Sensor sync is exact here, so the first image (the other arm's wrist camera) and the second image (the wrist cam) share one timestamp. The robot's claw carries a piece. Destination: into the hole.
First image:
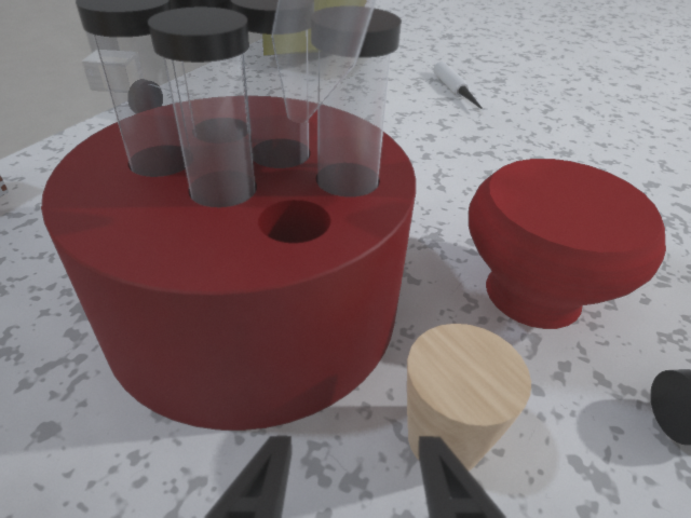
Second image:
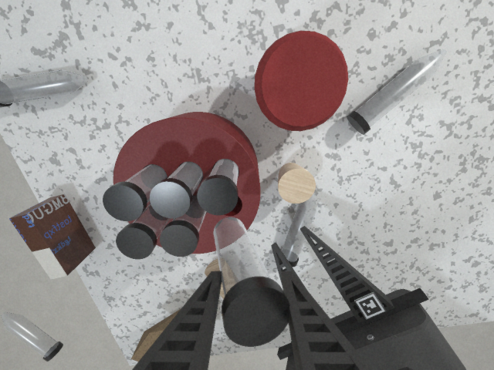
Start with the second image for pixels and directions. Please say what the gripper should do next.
Swing the piece's rear end 11° left and 10° farther from the camera, pivoting on its tip. Shift the piece 2.0 mm farther from the camera. Then push it straight in.
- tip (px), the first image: (297, 117)
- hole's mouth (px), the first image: (294, 220)
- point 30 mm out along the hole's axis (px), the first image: (291, 120)
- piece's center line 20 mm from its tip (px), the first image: (318, 36)
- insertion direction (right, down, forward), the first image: [-0.04, 0.75, 0.66]
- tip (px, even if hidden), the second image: (225, 221)
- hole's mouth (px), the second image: (229, 204)
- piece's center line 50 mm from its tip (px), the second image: (239, 260)
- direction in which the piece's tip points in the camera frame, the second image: [-0.21, -0.23, 0.95]
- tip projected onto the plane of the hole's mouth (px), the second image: (229, 202)
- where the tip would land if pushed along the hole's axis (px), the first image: (299, 217)
